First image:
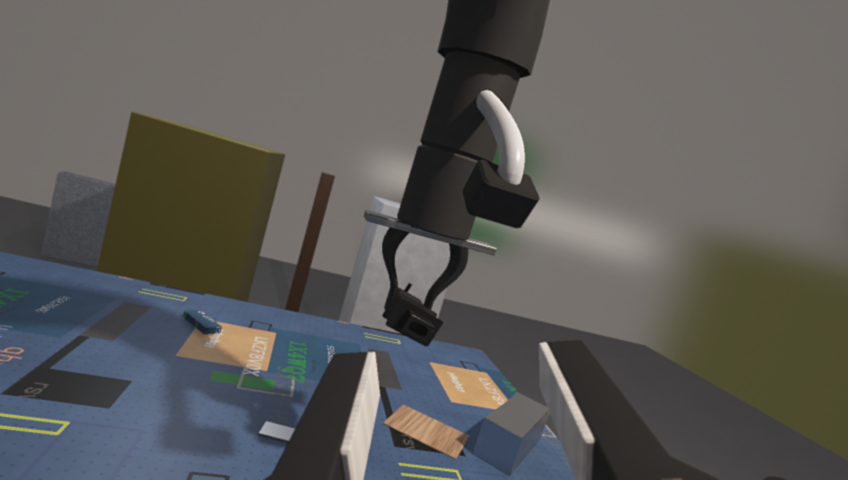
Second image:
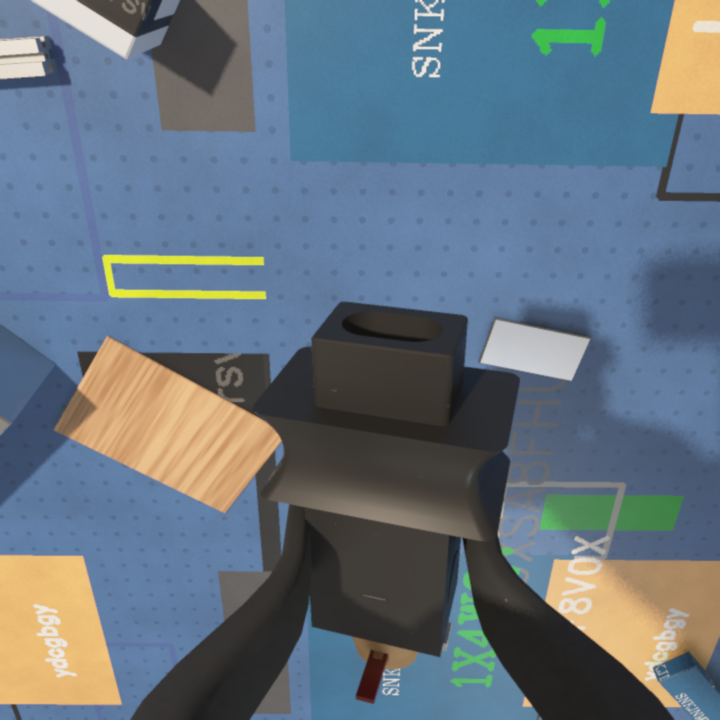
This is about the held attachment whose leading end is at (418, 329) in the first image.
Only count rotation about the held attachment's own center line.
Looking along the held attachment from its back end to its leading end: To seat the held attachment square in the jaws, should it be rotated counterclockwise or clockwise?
Clockwise
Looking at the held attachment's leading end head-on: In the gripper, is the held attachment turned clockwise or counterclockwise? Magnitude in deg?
Clockwise, 16°
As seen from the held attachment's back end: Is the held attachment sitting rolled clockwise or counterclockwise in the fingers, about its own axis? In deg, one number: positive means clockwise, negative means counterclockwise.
-16
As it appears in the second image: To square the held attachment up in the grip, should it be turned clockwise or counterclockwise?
Counterclockwise
